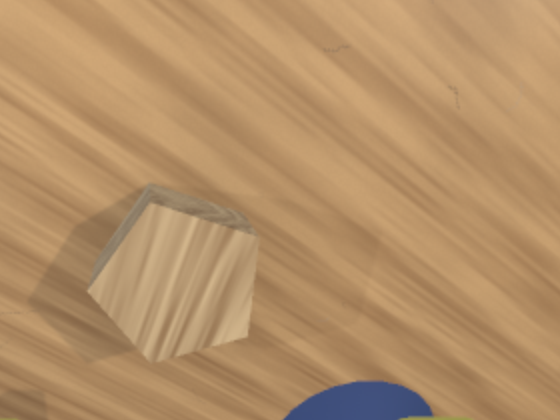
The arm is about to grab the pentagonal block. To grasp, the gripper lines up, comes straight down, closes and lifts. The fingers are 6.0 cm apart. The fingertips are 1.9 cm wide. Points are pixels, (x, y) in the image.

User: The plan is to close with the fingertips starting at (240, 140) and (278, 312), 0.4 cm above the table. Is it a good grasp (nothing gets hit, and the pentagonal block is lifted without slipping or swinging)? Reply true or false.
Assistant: false
